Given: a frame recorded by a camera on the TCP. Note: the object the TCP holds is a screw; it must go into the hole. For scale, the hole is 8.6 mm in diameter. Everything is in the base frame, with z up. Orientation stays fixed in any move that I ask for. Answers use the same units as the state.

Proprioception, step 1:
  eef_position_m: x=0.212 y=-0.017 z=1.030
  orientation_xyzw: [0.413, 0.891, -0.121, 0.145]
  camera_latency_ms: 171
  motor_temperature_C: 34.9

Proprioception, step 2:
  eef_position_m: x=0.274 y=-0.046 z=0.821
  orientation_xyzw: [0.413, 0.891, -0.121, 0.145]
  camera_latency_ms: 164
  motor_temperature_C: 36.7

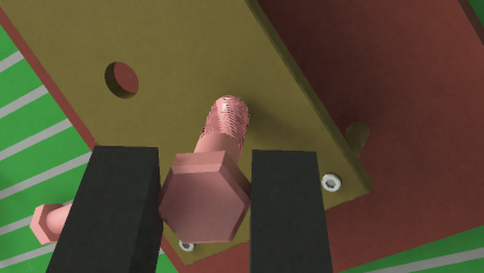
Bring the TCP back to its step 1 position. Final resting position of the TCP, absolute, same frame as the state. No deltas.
x=0.212 y=-0.017 z=1.030

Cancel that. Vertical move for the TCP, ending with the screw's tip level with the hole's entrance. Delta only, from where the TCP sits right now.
x=0.000 y=0.000 z=-0.002
